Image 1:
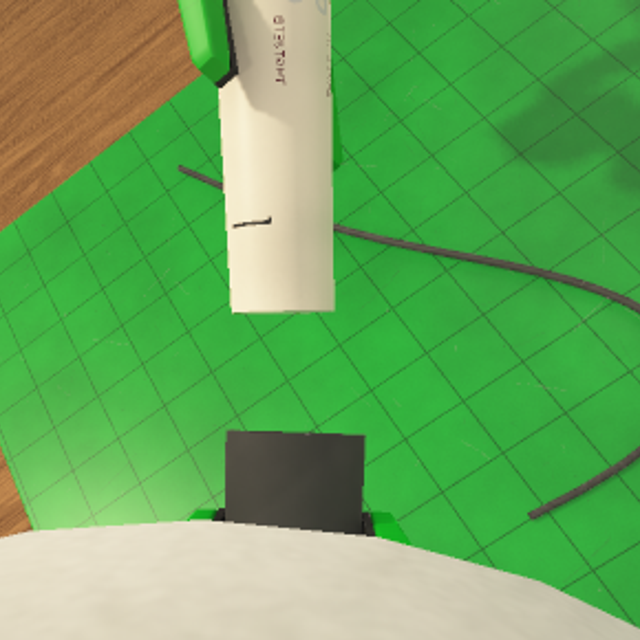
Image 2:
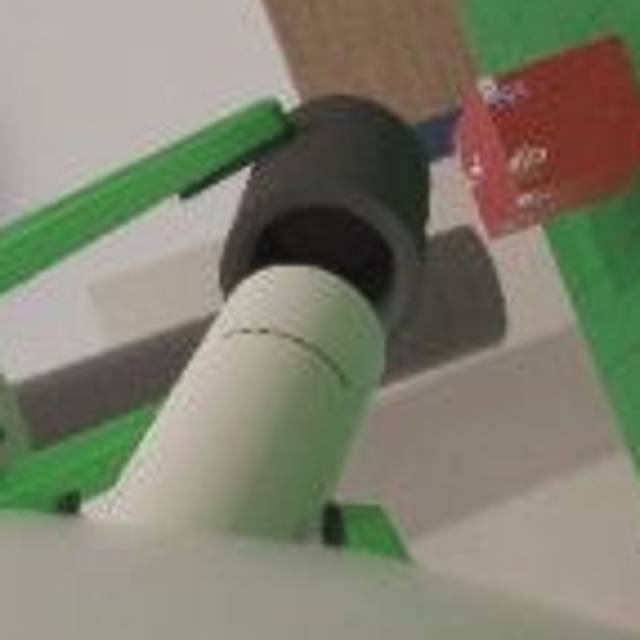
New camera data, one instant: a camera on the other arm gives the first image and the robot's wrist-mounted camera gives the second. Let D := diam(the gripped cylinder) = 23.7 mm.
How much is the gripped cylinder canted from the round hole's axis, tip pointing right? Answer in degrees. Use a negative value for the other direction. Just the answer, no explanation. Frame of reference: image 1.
3.4

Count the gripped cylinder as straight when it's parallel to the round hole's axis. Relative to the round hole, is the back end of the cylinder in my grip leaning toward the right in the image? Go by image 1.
No

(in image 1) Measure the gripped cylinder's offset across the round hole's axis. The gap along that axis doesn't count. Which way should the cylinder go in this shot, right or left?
It should go right.

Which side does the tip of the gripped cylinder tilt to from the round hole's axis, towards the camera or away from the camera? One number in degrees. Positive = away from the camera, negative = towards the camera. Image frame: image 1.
8.2

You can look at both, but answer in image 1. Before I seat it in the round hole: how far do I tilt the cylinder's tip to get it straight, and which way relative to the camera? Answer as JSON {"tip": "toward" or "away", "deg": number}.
{"tip": "toward", "deg": 8.2}

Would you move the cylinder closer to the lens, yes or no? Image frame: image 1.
Yes

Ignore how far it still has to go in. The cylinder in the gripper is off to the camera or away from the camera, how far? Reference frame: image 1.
Away from the camera, 2.9 mm.
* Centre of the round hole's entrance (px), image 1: [296, 432]
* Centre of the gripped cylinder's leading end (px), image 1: [283, 312]
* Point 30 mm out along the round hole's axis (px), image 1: [299, 299]
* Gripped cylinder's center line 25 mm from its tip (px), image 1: [278, 192]
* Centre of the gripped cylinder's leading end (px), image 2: [302, 342]
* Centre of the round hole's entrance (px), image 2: [320, 282]
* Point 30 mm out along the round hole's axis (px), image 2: [299, 381]
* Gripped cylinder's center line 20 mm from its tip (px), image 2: [263, 422]
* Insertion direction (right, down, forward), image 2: [0.13, -0.62, 0.77]
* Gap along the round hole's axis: 27.6 mm
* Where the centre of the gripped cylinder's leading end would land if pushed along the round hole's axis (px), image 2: [321, 255]
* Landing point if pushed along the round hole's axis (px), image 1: [280, 432]
